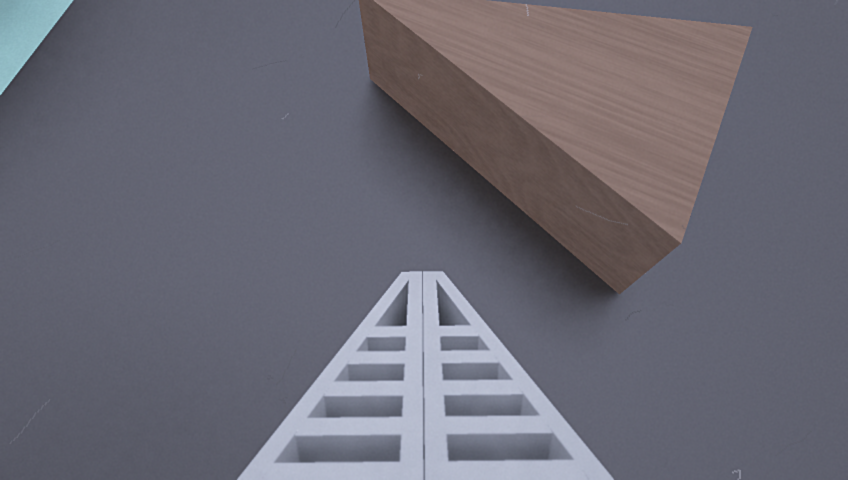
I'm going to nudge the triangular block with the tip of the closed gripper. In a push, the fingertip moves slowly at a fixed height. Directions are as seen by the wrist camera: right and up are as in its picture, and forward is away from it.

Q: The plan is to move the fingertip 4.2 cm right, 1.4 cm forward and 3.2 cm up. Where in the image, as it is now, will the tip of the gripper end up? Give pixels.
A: [588, 161]

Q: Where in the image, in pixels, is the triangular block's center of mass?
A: [567, 118]

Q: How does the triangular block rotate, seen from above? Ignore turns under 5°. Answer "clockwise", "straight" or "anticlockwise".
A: anticlockwise

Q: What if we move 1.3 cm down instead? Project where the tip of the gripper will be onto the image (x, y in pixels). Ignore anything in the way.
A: [422, 353]
